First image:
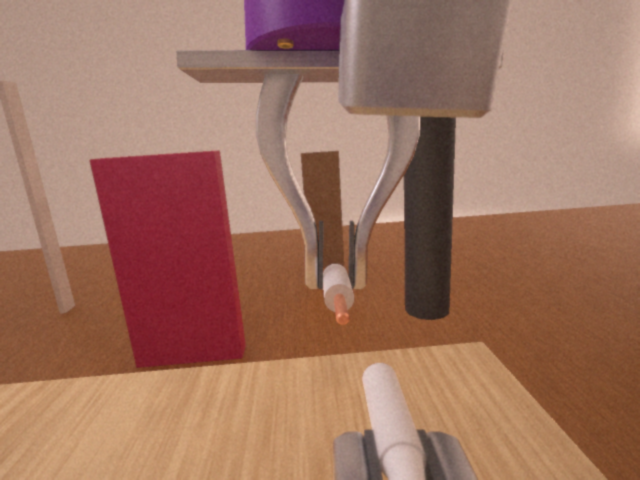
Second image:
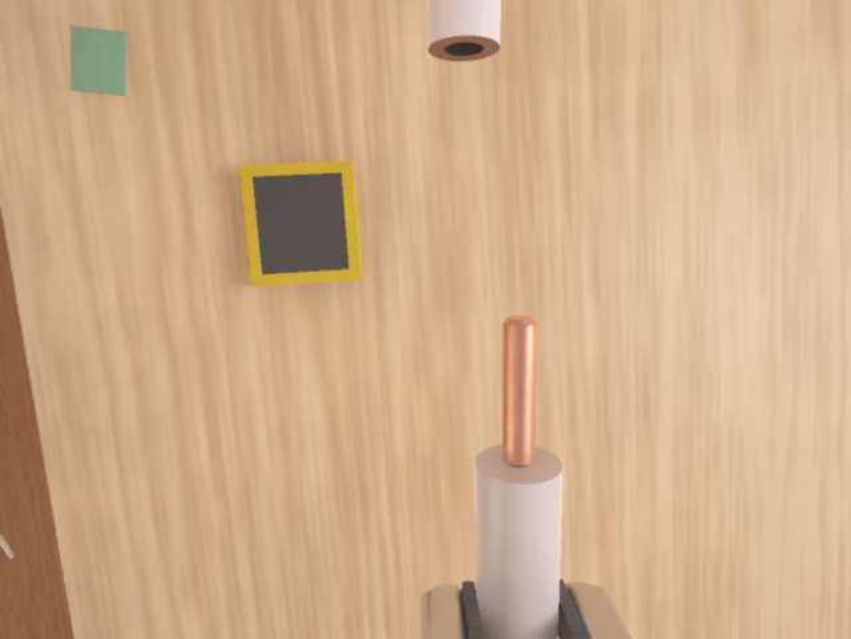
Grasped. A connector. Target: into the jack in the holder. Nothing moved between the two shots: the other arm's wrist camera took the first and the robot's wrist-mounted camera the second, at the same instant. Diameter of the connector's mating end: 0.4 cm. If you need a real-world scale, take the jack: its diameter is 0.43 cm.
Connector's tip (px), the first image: (343, 319)
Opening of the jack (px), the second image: (463, 48)
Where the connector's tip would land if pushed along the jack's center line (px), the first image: (350, 372)
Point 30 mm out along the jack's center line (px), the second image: (463, 323)
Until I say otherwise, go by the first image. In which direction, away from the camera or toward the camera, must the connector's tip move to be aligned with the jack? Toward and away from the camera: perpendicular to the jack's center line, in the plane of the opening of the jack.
Away
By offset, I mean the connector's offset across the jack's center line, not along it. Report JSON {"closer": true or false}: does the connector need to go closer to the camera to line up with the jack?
{"closer": false}
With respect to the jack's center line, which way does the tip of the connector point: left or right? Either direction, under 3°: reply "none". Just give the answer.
none
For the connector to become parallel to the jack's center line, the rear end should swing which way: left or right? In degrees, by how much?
Right, 1°
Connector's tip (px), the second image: (520, 317)
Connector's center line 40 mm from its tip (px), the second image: (516, 618)
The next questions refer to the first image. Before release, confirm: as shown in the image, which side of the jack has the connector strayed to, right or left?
Left
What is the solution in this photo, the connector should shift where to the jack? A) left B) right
B
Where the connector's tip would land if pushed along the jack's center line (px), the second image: (526, 43)
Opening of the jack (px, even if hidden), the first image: (379, 378)
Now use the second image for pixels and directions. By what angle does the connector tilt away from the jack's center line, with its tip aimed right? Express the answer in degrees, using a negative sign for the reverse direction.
-1
